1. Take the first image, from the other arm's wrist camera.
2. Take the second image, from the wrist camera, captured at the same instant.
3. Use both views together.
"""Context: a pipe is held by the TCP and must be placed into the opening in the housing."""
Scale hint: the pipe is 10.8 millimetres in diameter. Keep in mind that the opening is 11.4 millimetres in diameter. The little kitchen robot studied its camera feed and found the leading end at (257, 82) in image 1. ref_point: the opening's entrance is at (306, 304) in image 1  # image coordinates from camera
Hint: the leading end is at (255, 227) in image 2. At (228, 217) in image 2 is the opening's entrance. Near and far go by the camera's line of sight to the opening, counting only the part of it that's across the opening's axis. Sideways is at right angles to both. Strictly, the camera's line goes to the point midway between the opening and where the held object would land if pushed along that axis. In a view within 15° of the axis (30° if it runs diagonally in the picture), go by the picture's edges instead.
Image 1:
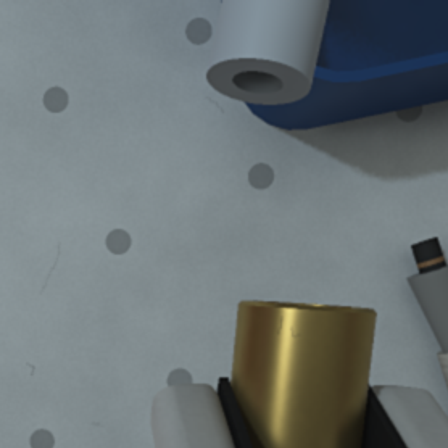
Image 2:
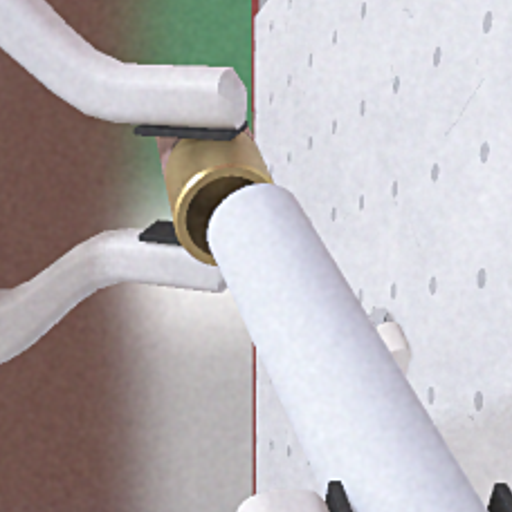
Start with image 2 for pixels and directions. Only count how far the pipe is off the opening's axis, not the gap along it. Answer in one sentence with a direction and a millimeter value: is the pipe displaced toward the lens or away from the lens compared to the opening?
It is displaced 7.1 mm toward the lens.
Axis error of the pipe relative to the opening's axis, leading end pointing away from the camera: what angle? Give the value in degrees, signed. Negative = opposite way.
-11
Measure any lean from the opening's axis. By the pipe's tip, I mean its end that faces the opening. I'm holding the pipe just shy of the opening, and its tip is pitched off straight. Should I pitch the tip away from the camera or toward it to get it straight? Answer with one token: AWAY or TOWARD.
AWAY
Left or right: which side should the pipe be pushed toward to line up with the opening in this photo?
left
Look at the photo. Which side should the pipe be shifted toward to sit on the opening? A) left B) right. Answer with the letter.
A
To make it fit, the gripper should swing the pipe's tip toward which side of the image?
Right
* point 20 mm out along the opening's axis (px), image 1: (326, 114)
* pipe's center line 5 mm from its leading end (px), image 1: (267, 36)
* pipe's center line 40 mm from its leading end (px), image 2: (384, 469)
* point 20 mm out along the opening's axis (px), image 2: (249, 280)
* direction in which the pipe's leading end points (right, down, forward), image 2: [-0.16, -0.68, 0.72]
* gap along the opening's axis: 22.7 mm
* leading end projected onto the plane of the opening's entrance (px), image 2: (230, 161)
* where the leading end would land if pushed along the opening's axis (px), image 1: (237, 300)
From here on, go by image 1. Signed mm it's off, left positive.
7.3 mm
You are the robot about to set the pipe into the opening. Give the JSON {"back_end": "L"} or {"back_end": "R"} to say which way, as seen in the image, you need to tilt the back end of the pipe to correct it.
{"back_end": "L"}
